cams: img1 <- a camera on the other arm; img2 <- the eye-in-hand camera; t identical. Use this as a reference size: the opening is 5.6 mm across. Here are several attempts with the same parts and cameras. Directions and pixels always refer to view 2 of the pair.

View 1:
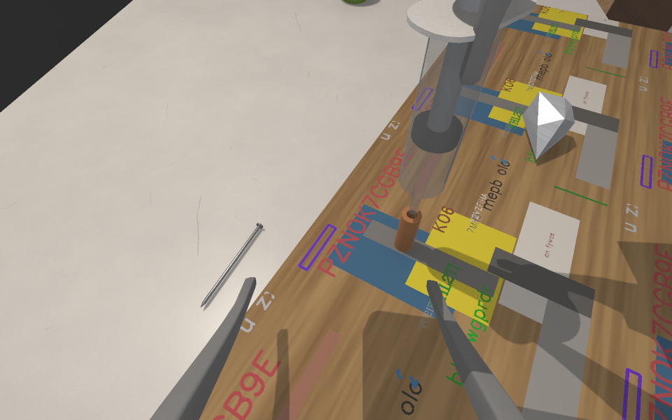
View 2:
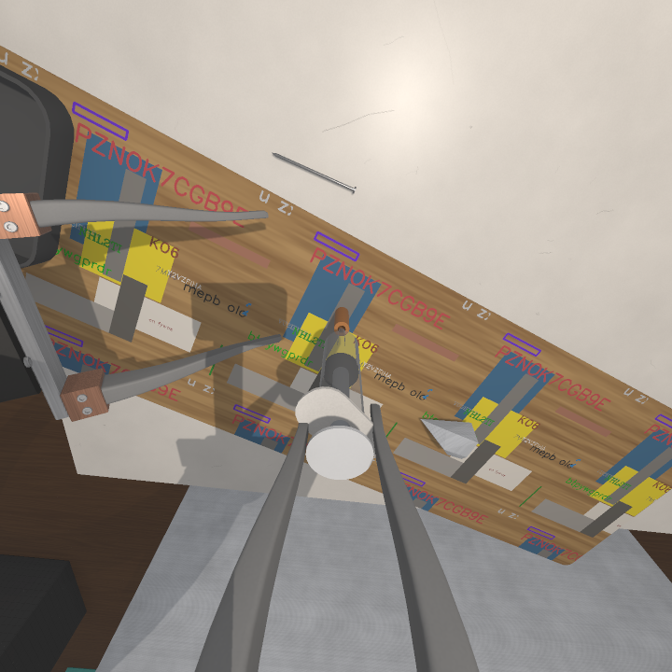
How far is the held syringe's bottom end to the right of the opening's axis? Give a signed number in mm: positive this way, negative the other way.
0
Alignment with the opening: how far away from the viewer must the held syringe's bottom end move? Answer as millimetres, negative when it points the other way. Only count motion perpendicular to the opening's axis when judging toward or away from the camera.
0
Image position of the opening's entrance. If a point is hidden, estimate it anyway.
[341, 329]

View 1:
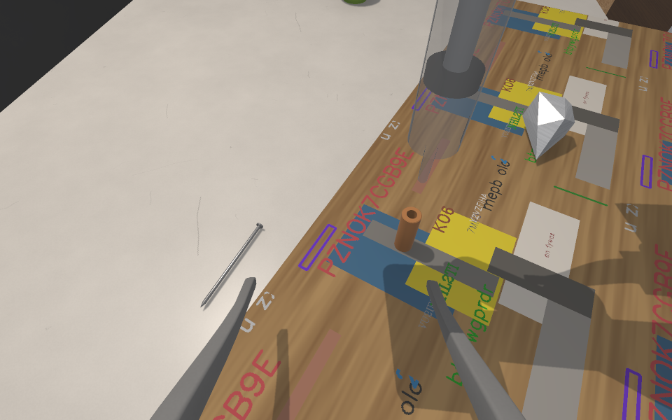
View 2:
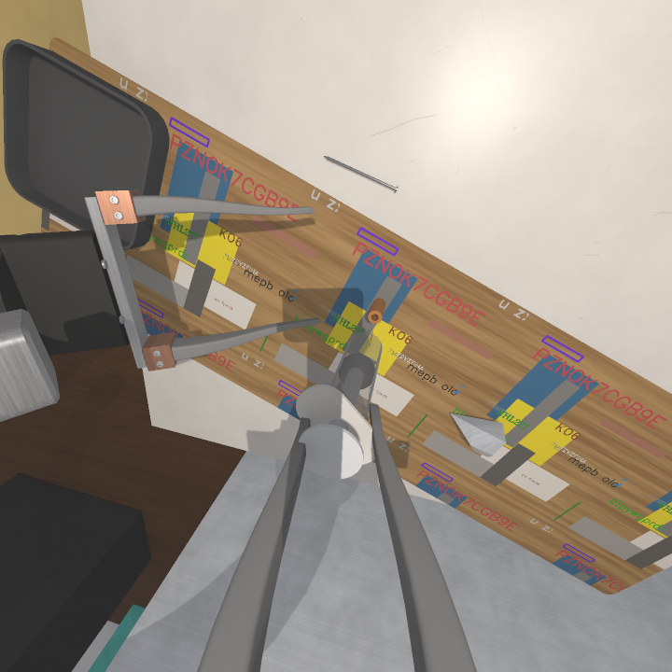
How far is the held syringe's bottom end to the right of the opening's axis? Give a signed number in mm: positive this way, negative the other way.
0
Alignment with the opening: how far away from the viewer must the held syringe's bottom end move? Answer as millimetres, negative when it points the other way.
0
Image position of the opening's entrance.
[374, 317]

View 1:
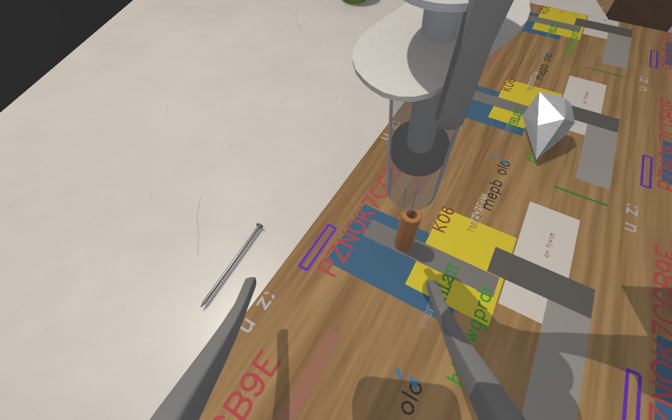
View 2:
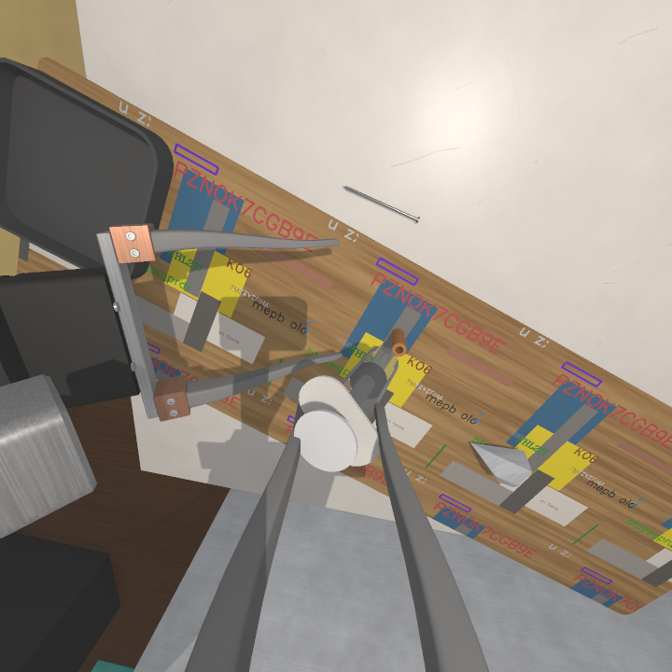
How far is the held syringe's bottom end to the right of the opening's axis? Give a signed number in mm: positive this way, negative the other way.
-7
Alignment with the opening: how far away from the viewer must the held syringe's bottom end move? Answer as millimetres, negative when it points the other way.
+6
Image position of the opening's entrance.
[399, 350]

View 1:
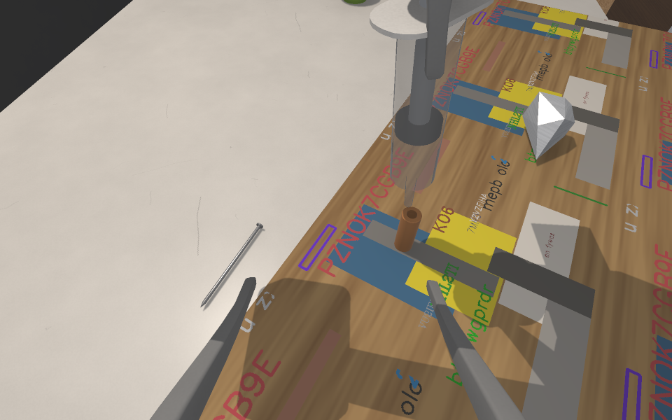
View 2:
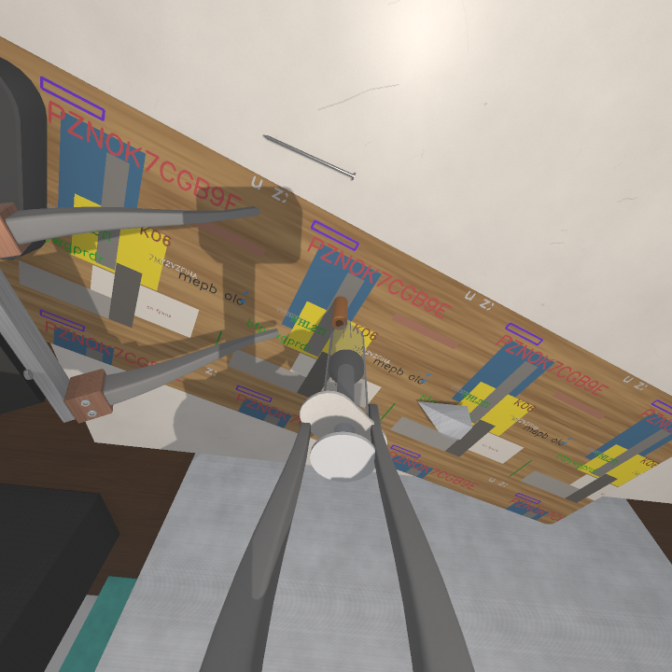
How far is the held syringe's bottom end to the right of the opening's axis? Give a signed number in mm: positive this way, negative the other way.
+6
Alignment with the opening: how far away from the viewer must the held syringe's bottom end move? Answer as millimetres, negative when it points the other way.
+2
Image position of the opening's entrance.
[339, 323]

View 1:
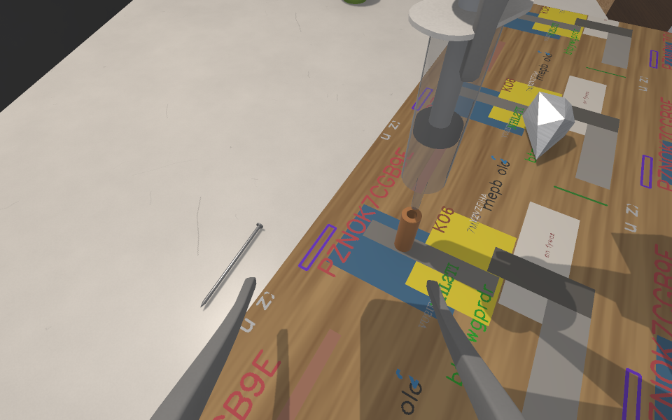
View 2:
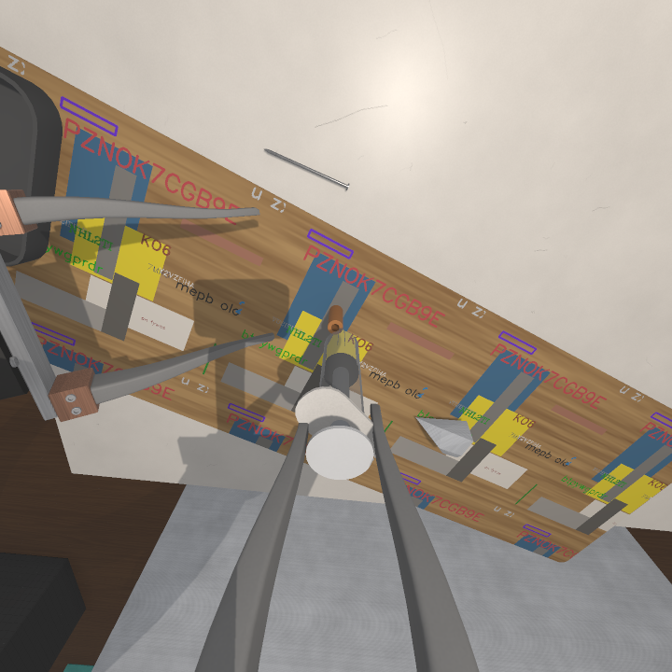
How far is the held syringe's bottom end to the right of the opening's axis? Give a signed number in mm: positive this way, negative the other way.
+4
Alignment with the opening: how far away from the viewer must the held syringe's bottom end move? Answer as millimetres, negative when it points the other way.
-2
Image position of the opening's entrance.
[335, 327]
